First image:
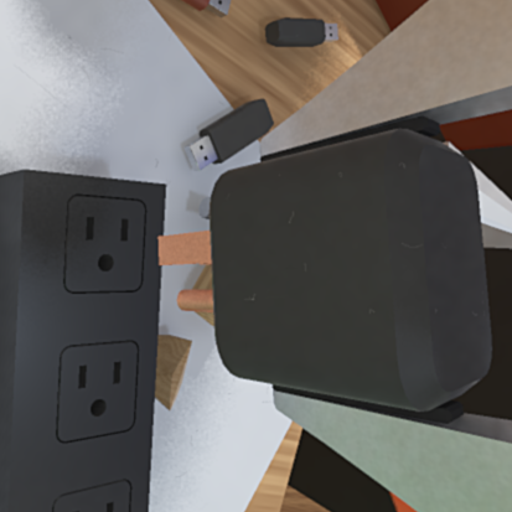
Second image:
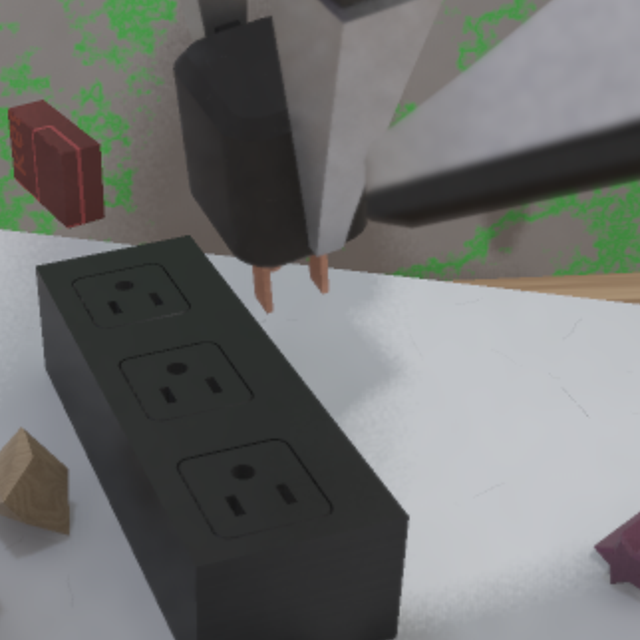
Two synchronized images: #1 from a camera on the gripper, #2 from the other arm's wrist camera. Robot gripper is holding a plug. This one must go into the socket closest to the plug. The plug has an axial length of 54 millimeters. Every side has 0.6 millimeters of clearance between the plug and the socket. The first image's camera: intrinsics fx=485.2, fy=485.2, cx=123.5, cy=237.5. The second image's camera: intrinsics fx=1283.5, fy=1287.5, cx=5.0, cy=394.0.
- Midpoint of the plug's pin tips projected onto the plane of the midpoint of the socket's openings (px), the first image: [84, 255]
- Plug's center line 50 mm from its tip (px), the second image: [265, 83]
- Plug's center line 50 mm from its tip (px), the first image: [426, 266]
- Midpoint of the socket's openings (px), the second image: [252, 486]
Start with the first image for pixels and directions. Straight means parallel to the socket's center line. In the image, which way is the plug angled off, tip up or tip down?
Tip down
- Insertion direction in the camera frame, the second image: [0.10, 0.82, 0.57]
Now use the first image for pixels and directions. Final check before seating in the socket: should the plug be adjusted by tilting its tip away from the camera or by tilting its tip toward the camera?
It should be adjusted by tilting its tip 8° away from the camera.
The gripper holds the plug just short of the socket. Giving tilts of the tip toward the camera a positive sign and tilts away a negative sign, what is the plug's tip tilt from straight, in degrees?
+8°
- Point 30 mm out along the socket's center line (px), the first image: [157, 251]
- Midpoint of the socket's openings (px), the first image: [106, 244]
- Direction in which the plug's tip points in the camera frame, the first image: [-0.61, 0.08, 0.78]
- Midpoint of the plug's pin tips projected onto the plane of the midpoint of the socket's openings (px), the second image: [277, 470]
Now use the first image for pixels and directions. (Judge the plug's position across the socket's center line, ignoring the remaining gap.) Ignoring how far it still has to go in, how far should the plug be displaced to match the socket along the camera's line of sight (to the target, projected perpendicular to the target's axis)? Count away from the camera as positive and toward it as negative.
+7 mm
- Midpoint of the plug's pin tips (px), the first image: [181, 273]
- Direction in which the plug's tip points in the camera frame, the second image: [0.21, 0.70, 0.68]
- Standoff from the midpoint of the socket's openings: 52 mm
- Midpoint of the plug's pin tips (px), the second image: [282, 282]
